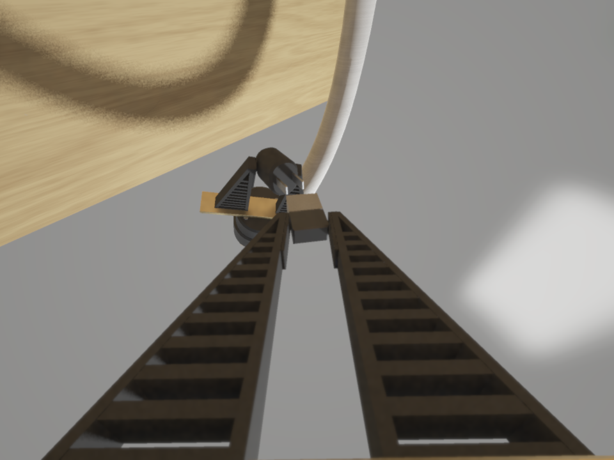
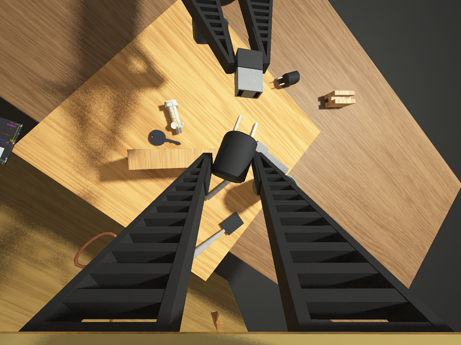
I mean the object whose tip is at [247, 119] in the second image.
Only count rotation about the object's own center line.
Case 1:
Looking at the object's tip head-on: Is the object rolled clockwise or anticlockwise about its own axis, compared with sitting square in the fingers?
Anticlockwise
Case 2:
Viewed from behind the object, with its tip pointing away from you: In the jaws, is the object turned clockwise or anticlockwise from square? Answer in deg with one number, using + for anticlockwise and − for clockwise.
-16
